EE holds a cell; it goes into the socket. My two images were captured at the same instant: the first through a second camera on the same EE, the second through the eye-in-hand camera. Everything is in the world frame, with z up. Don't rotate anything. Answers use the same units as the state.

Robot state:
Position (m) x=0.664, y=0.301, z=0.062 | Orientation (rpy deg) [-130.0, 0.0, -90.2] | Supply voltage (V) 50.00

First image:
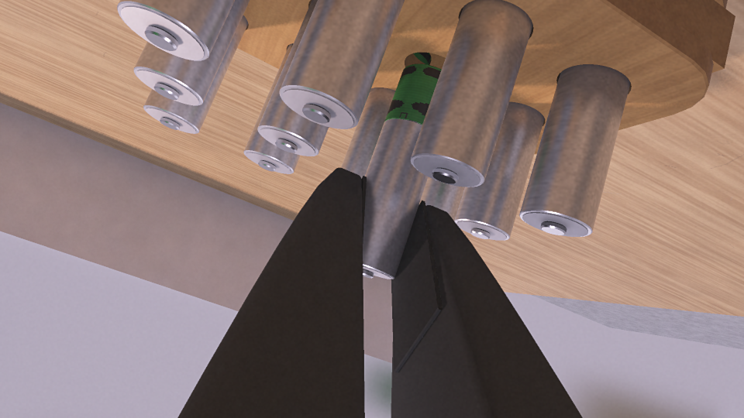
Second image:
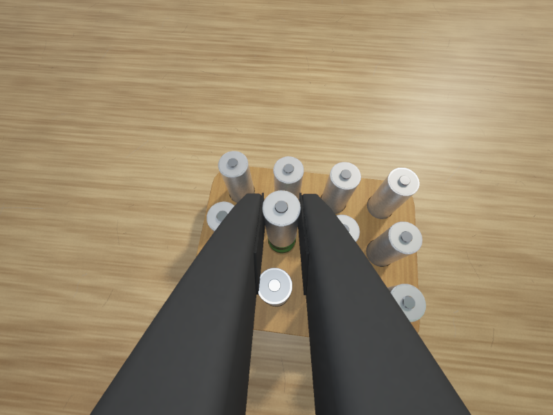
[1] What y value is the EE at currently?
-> 0.301
